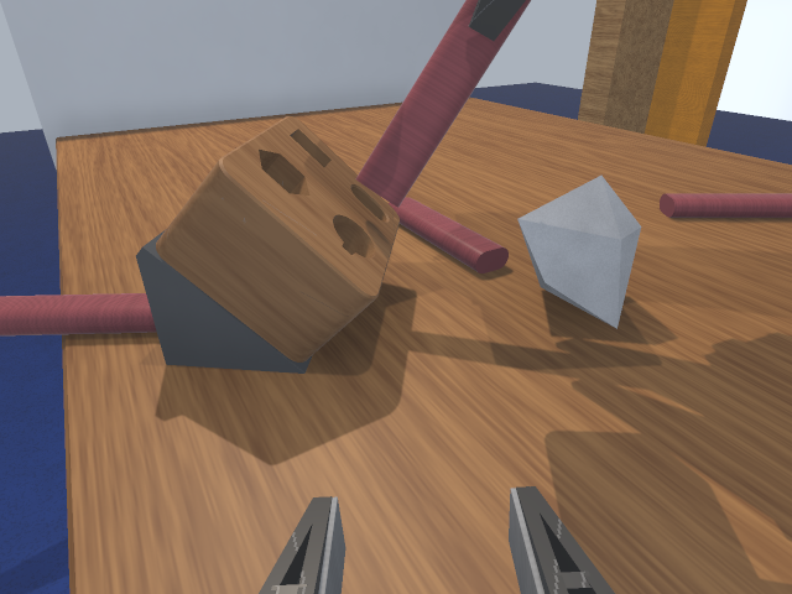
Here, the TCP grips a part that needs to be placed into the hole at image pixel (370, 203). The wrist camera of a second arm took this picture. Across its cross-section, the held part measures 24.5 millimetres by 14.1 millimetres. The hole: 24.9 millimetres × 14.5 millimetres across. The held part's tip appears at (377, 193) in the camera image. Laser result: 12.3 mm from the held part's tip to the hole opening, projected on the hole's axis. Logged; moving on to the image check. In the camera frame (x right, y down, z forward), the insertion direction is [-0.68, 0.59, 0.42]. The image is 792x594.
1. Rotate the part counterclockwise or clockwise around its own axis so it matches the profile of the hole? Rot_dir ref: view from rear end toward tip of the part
counterclockwise

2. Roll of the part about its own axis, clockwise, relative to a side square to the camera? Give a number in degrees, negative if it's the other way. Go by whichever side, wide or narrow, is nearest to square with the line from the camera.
17

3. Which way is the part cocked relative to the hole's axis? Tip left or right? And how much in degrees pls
12° right

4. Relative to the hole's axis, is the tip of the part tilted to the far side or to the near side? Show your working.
If it were straight, the part would be seen about 71° from end-on
It's seen about 88° from end-on
Its rear end leans 88 - 71 = 17° to the far side, so its tip points to the near side
Answer: near side

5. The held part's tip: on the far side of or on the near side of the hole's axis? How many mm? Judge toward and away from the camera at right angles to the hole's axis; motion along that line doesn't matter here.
17.3 mm to the near side

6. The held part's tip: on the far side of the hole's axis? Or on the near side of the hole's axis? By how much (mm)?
17.3 mm to the near side

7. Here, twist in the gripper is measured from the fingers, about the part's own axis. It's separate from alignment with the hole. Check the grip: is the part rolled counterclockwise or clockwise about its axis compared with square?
clockwise
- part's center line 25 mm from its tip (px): (406, 147)
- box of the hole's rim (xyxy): [352, 185, 387, 221]
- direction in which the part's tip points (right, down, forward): [-0.54, 0.82, 0.18]
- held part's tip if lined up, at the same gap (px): (386, 187)
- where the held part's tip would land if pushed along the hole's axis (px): (360, 210)
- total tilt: 21°
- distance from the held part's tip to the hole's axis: 17.4 mm
